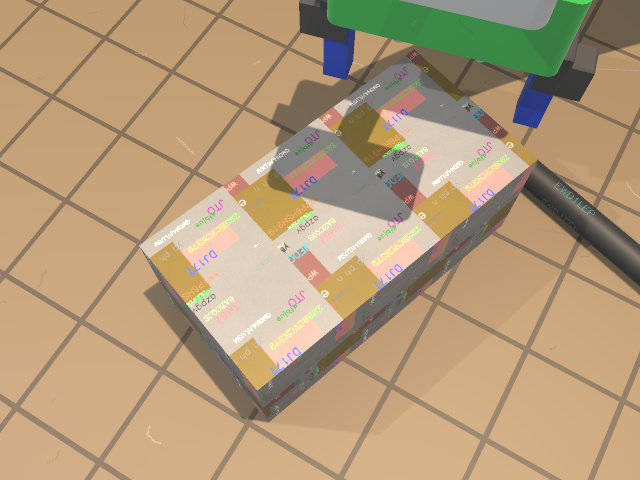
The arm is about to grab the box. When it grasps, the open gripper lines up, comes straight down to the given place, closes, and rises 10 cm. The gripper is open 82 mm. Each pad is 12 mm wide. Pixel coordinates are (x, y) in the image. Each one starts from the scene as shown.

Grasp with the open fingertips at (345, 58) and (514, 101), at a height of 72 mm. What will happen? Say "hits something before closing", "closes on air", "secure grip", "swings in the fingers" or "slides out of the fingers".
closes on air

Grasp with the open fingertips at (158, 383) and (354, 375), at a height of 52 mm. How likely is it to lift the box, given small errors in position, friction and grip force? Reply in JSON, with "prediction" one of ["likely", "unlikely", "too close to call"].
{"prediction": "unlikely"}
